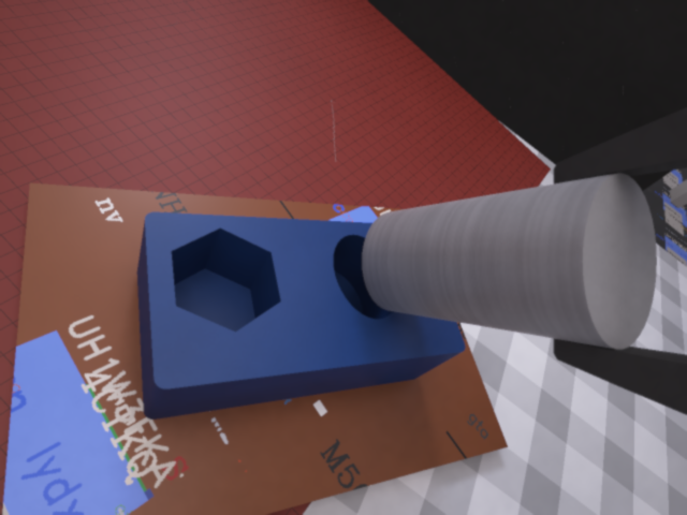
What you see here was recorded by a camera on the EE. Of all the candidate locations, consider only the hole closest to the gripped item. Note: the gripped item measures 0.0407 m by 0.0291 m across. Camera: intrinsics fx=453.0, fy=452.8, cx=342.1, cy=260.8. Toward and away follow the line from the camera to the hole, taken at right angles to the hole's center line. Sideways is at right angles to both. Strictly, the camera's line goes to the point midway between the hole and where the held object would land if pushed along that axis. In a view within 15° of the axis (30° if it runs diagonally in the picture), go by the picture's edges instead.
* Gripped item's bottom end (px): (392, 261)
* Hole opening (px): (365, 274)
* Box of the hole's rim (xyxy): [333, 234, 397, 318]
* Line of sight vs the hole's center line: 41 deg
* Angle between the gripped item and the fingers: 0 deg
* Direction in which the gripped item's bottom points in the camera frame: [-0.47, 0.00, 0.88]
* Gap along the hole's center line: 12.2 mm
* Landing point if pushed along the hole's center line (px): (378, 275)
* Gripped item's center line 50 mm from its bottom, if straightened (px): (468, 184)
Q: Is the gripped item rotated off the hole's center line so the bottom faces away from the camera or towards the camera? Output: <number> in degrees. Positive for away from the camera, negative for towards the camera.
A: 20
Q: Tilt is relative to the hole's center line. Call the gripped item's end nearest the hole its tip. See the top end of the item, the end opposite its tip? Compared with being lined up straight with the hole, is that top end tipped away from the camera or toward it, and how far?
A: Toward the camera, 20 degrees.
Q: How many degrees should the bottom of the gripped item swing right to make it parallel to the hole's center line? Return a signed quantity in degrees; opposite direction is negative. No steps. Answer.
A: 24
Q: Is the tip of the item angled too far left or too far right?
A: Too far left
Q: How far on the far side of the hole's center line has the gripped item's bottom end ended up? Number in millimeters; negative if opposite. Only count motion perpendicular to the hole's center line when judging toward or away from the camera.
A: 4.8
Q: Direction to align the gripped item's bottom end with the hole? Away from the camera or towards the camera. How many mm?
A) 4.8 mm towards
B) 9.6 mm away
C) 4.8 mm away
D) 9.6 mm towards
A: A
